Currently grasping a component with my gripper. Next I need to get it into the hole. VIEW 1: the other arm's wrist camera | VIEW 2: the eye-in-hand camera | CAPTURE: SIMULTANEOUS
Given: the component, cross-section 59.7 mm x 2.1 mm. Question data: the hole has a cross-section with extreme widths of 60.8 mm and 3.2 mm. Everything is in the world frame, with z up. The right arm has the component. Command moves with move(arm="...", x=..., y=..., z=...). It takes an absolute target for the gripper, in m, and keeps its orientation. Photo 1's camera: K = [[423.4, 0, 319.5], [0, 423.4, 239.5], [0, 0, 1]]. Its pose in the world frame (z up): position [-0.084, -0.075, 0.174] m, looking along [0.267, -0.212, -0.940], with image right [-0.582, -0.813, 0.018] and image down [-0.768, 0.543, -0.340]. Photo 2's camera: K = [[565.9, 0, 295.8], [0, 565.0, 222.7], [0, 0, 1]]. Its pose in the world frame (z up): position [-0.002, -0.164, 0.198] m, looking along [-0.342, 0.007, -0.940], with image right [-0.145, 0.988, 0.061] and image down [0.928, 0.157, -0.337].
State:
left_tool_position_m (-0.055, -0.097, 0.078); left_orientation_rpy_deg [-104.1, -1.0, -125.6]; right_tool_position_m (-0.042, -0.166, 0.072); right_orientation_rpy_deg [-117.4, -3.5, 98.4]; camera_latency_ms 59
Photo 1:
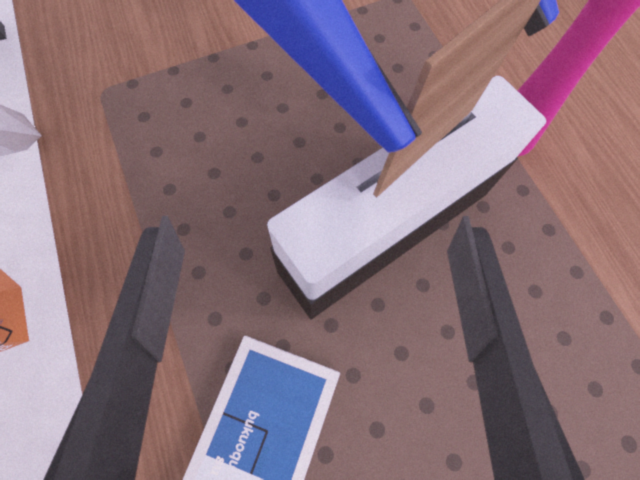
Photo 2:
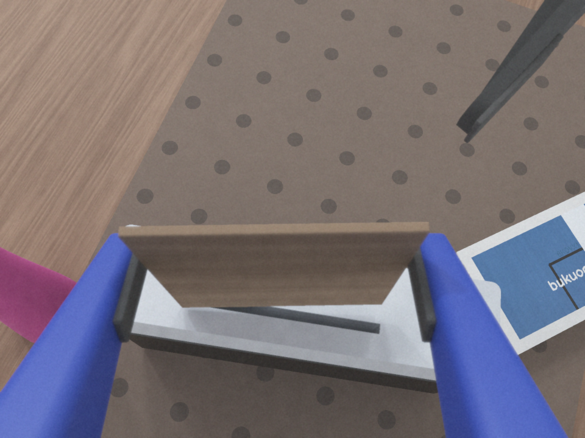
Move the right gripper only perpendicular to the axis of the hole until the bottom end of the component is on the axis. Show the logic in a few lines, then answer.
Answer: Now at (-0.042, -0.166, 0.072)
Move by (0.003, 0.000, 0.000)
x: -0.042 + 0.003 = -0.039
y: -0.166 + 0.000 = -0.166
z: 0.072 + 0.000 = 0.072
Answer: move(arm="right", x=-0.039, y=-0.166, z=0.072)
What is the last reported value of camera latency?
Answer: 59 ms
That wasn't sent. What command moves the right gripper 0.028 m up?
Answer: move(arm="right", x=-0.042, y=-0.166, z=0.100)
